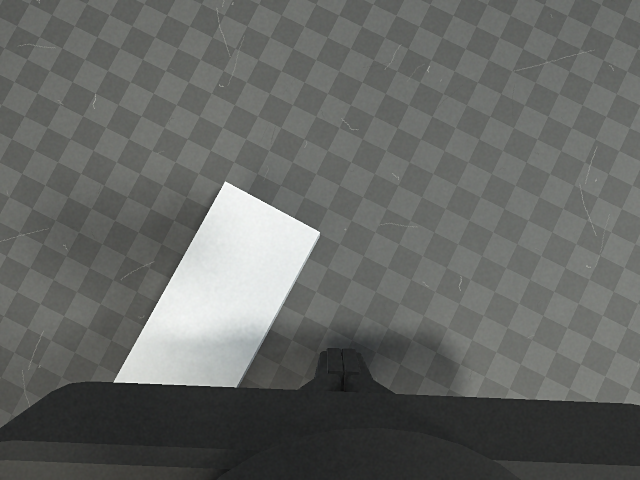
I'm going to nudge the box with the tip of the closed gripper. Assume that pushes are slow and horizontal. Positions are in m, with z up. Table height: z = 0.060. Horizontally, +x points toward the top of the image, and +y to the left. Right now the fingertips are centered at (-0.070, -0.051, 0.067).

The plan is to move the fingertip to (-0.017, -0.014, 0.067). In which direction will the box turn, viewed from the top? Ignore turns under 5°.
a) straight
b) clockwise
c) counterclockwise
c

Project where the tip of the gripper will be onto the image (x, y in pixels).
(247, 244)

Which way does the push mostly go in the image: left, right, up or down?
up

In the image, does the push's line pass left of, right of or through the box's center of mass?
Right of it

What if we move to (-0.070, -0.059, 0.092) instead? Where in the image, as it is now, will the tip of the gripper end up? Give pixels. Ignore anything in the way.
(369, 402)
